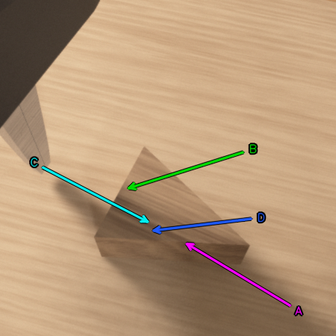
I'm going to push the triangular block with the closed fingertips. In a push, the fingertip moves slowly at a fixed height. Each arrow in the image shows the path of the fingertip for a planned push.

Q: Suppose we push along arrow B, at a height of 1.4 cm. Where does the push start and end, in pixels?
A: From (242, 152) to (129, 188)

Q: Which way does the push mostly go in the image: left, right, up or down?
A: left

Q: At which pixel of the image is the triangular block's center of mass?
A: (162, 219)

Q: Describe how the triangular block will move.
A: It slides, and turns counterclockwise by about 40° (seen from above).
